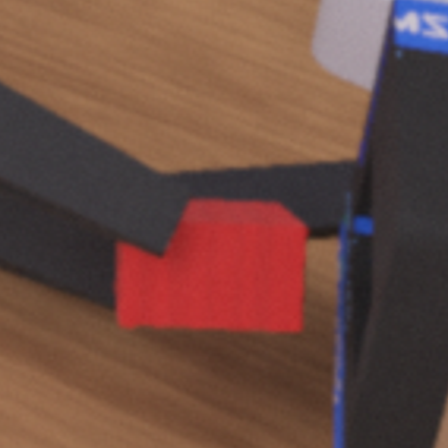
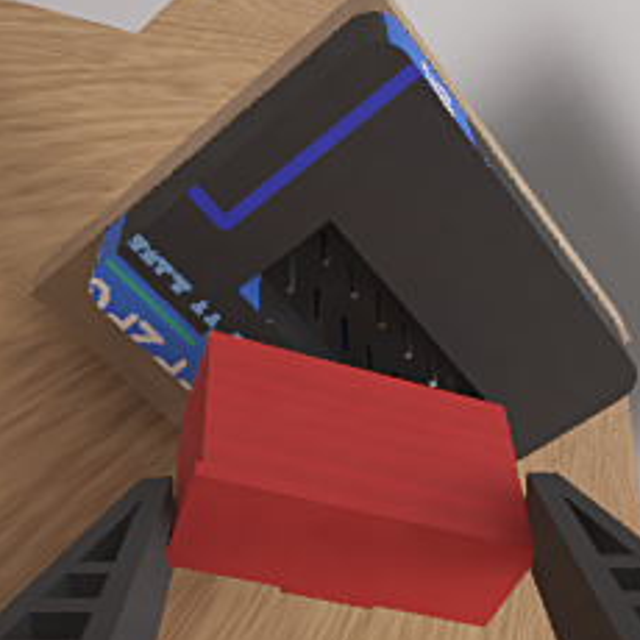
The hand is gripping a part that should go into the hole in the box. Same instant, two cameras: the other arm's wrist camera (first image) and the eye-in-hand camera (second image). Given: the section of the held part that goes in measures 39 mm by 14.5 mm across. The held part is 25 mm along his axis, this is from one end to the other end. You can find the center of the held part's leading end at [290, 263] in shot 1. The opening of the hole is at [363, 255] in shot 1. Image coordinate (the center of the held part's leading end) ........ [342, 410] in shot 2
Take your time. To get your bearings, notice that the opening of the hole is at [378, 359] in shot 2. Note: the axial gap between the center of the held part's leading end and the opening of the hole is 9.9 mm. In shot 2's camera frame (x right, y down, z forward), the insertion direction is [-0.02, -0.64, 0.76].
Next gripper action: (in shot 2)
Tilt the part's back end 7° toward the viewer, pivoting on its leading end. Twist it 32° clockwise, as seen from its back end. Move the part 5 mm to the right and 1 mm toward the viewer. Then guide it straight in.
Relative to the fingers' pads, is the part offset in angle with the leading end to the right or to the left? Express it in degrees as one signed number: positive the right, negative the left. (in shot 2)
-1
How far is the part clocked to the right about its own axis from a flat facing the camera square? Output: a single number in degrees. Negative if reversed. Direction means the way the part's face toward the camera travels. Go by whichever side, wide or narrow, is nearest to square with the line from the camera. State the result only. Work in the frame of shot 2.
23
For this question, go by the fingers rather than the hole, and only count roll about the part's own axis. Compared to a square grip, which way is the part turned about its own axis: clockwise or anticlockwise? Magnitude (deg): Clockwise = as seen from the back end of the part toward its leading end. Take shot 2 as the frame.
20° clockwise
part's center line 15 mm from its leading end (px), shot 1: [188, 259]
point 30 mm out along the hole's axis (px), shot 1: [158, 224]
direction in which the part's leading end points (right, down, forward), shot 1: [1.00, 0.04, 0.01]
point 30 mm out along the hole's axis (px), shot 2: [394, 499]
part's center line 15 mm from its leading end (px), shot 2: [348, 493]
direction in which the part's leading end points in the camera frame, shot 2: [-0.03, -0.73, 0.68]
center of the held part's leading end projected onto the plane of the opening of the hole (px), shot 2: [339, 369]
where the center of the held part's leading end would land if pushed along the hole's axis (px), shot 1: [357, 273]
